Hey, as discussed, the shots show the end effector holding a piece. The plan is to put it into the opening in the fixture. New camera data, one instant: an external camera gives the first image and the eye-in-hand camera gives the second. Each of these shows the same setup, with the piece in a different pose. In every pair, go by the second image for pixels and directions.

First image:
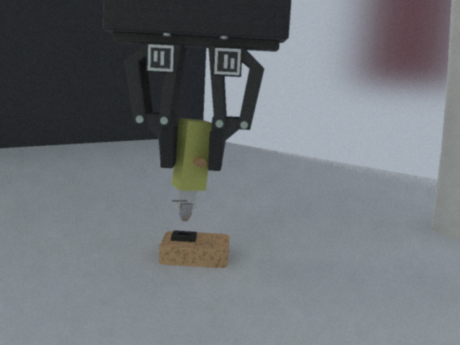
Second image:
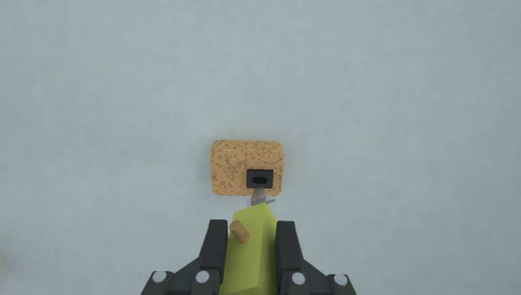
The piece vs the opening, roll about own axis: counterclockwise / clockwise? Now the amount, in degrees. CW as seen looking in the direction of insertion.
Counterclockwise, 29 degrees
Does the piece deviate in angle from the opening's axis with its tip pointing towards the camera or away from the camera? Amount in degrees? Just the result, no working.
0 degrees
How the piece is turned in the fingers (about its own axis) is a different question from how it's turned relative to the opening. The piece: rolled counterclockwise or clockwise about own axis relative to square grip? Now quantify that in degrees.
Counterclockwise, 29 degrees
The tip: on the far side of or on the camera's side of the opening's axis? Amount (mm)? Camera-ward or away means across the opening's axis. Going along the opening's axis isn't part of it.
Camera's side, 1.5 mm
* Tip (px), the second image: (259, 189)

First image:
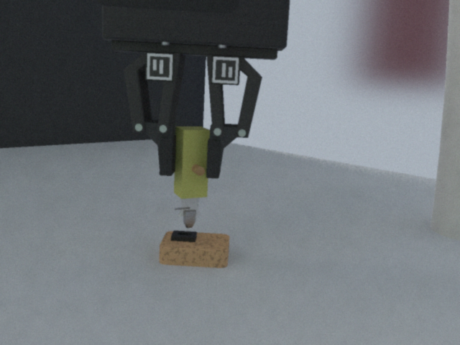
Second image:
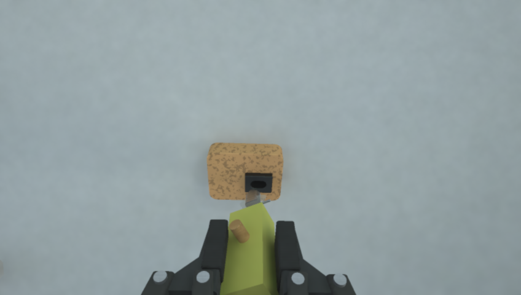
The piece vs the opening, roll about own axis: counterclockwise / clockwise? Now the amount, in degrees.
Counterclockwise, 26 degrees
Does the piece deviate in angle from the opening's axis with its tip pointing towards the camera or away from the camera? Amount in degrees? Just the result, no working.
Away, 2 degrees
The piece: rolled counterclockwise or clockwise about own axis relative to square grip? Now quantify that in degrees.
Counterclockwise, 26 degrees
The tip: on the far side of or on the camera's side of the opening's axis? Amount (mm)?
Far side, 0.8 mm
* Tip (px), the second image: (253, 190)

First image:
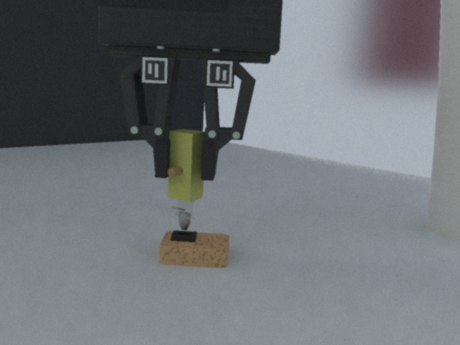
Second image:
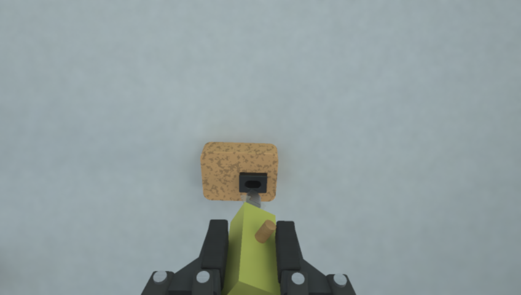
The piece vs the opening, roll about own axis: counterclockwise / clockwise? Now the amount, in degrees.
Clockwise, 28 degrees
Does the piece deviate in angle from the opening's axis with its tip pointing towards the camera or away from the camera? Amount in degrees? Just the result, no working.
Away, 2 degrees
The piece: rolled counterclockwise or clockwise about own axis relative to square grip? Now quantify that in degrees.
Clockwise, 28 degrees
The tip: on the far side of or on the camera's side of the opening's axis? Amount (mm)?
Far side, 3.8 mm
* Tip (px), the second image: (253, 191)

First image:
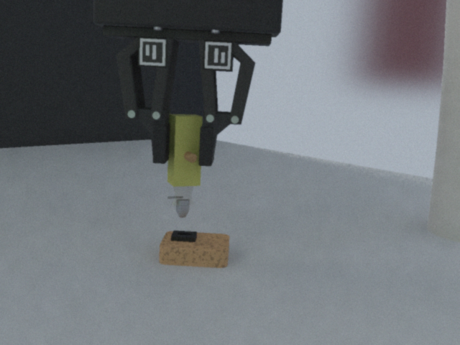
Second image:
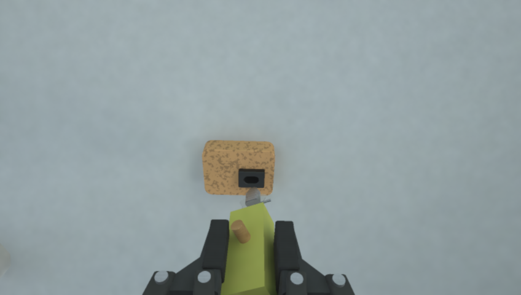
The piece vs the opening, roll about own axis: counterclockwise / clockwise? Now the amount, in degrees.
Counterclockwise, 23 degrees
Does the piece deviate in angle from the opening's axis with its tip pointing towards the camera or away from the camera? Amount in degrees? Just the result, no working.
0 degrees
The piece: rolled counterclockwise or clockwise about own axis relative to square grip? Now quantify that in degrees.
Counterclockwise, 23 degrees
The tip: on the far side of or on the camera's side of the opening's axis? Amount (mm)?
Camera's side, 3.3 mm
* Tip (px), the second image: (253, 189)

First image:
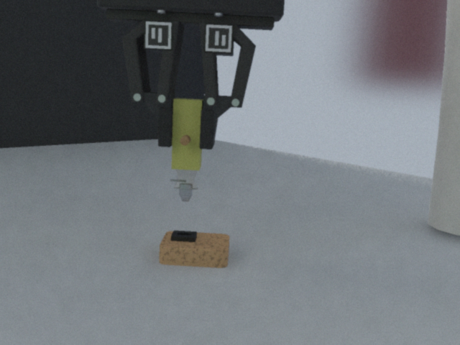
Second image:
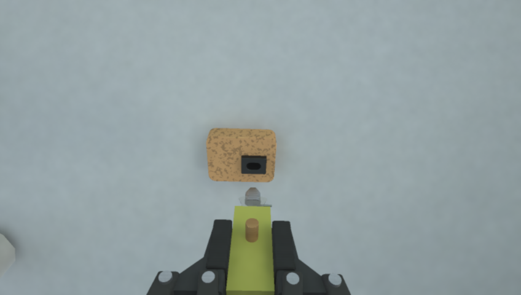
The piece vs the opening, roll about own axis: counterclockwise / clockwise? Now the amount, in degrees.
0 degrees
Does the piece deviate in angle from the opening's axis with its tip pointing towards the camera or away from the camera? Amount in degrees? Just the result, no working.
0 degrees
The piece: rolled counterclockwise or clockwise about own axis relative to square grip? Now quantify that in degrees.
0 degrees
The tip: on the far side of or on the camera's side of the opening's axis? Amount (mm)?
0.0 mm
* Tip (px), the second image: (253, 189)
